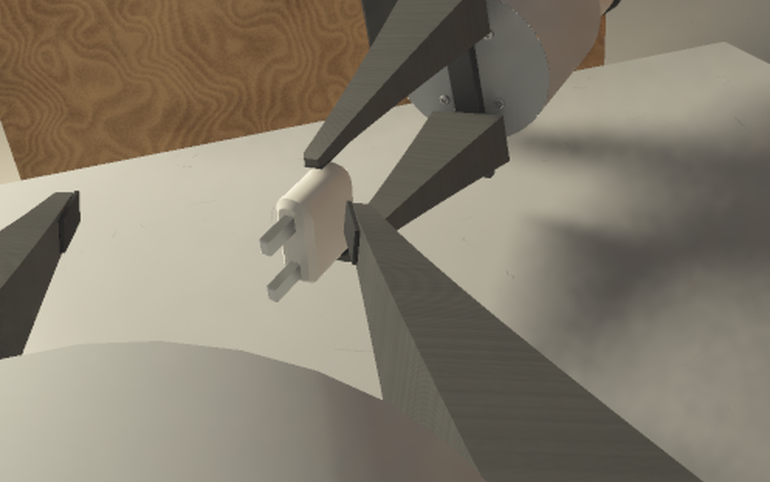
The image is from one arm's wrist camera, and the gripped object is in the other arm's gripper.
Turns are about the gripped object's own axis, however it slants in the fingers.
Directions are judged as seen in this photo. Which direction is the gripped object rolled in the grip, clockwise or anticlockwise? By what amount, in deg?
11 deg clockwise

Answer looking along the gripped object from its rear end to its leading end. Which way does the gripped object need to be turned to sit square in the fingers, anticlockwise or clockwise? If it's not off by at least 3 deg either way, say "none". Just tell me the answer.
clockwise

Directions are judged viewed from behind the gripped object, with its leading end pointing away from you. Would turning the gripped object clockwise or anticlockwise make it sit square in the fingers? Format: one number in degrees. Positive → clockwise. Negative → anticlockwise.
11
